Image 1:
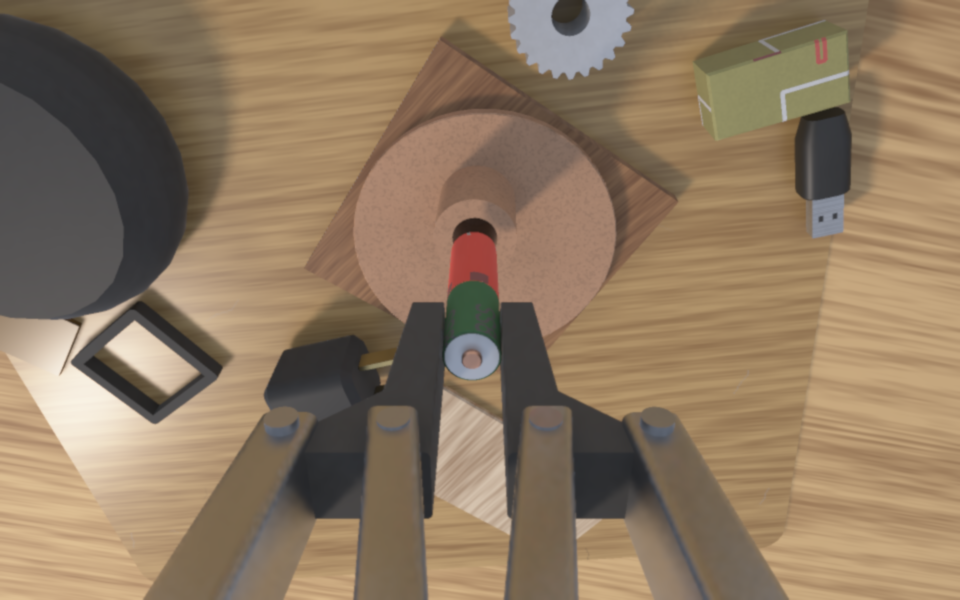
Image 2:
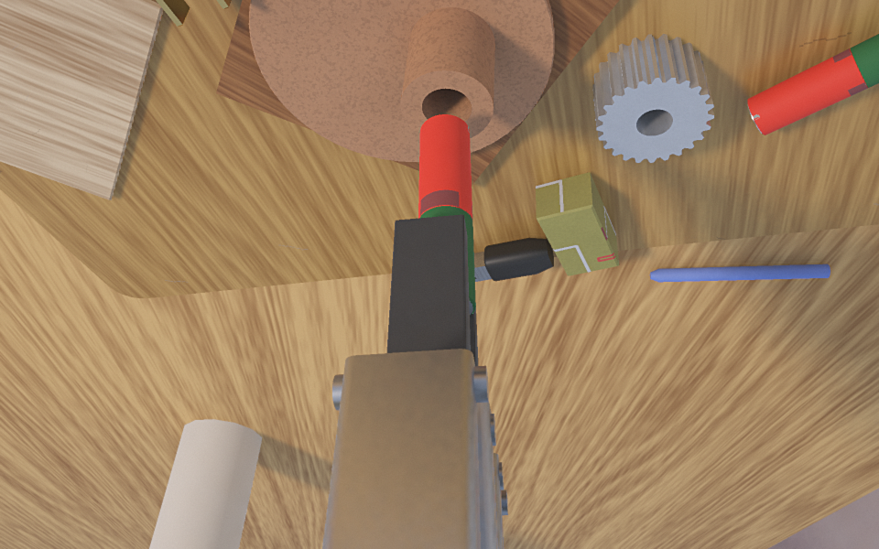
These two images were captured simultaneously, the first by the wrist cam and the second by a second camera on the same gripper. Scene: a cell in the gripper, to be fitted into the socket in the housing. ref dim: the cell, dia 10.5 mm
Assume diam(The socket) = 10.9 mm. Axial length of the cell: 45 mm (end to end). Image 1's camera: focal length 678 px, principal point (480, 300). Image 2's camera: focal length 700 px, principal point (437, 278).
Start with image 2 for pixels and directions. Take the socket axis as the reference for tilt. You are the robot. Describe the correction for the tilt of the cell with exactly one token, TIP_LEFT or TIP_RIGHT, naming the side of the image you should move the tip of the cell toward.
TIP_RIGHT
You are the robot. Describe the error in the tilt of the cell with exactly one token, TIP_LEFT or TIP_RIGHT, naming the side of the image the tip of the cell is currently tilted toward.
TIP_LEFT
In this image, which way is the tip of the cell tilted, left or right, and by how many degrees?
Left, 4 degrees
